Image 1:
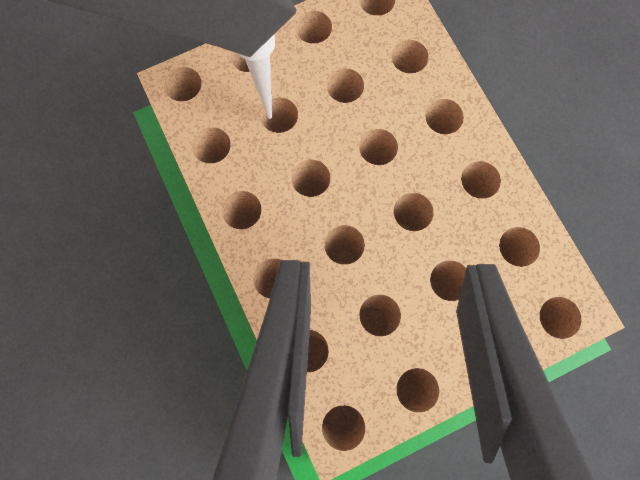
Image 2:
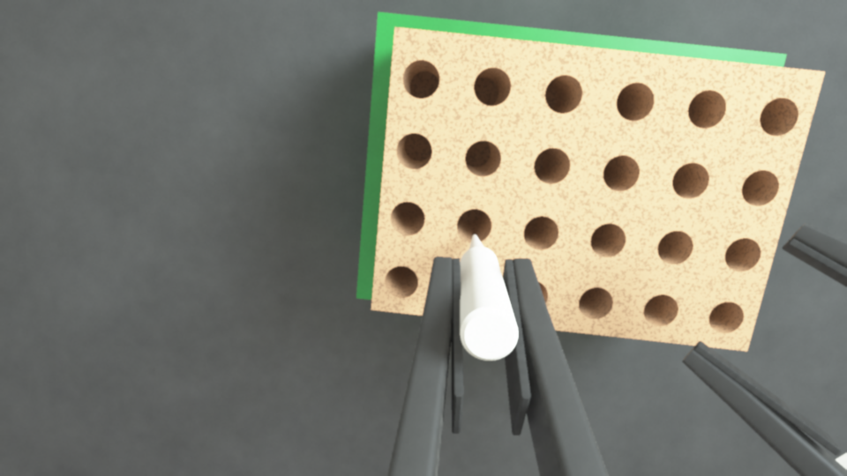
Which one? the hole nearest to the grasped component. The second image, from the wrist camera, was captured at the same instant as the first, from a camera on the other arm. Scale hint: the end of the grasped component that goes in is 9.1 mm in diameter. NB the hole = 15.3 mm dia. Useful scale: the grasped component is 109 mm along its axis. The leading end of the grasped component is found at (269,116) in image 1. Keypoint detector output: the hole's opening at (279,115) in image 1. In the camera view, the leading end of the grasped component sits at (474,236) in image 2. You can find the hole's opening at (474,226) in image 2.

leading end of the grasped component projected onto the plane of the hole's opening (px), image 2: (474,235)
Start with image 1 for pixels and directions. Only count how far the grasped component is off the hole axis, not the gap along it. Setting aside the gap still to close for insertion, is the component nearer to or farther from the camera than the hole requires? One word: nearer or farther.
nearer
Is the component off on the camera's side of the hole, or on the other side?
the camera's side
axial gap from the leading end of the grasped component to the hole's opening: 3.2 mm
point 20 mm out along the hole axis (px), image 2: (477,236)
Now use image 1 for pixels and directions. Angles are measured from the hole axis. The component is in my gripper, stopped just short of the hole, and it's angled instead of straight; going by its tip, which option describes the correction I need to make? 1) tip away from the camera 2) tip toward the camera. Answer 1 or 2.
1
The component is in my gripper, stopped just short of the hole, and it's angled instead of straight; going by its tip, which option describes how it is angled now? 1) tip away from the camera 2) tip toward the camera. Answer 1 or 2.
2
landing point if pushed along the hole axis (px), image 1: (270,120)
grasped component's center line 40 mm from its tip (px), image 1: (257,57)
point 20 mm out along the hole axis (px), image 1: (274,90)
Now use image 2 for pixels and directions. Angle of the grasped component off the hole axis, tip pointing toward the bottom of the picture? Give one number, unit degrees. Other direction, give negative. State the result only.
1.5
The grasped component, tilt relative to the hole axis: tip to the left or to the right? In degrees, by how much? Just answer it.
right, 2.1°
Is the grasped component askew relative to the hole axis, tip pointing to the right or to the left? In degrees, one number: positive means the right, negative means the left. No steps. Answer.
2.1
